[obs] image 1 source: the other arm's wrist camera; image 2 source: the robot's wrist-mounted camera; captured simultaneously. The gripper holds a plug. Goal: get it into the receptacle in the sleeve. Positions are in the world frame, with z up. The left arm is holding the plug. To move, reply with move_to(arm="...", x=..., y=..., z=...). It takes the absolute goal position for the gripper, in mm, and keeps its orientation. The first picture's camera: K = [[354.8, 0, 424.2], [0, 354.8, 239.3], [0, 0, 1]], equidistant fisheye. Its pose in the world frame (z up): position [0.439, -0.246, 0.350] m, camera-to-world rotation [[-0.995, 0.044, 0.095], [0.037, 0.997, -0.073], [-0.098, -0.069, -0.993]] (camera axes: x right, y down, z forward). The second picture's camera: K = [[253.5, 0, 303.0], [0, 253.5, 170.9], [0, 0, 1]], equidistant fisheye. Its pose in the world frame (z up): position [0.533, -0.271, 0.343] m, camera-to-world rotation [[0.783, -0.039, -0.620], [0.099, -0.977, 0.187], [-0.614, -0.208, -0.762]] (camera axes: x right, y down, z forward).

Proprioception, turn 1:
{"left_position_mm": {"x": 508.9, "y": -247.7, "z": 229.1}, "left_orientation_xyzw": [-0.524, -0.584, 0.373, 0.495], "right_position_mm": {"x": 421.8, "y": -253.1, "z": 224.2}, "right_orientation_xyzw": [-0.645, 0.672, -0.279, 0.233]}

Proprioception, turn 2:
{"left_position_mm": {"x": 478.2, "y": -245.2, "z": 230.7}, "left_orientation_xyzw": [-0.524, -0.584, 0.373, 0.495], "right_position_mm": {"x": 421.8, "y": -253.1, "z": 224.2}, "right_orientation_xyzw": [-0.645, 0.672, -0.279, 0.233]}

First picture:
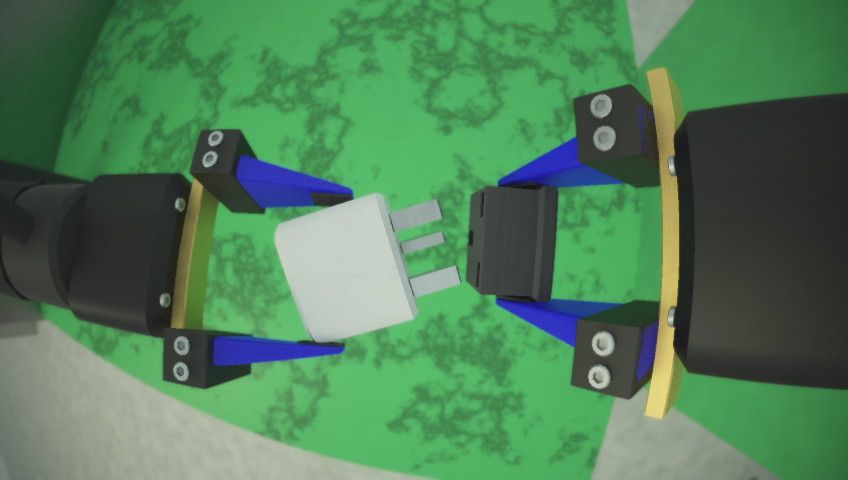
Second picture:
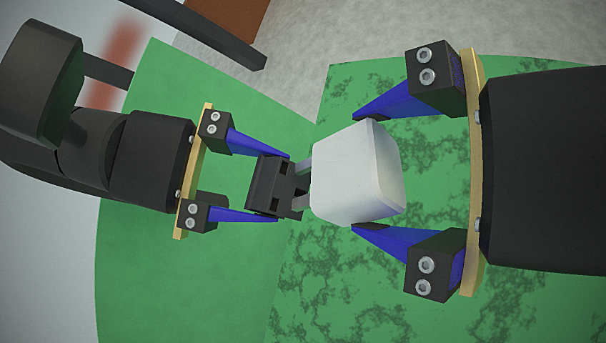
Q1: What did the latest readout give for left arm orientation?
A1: [-0.524, -0.584, 0.373, 0.495]
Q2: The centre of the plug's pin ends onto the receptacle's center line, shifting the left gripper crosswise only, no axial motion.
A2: move_to(arm="left", x=477.7, y=-245.0, z=234.5)
